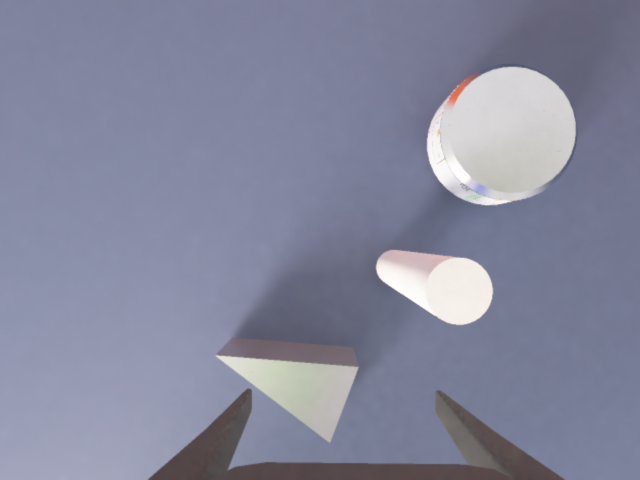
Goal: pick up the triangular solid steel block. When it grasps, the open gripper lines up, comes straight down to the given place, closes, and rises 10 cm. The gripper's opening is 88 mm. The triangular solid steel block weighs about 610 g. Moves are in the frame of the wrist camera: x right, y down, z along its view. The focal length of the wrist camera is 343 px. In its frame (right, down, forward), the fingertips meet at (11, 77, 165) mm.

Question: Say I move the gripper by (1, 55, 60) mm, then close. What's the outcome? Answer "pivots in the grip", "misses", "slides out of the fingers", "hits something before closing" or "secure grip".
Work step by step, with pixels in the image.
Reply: Open fingertips: (270, 440) and (405, 441)
Their height above the table: 19 mm
Way in: clear.
Between the pads: nothing. They close 4 mm to the side of it.
Answer: misses
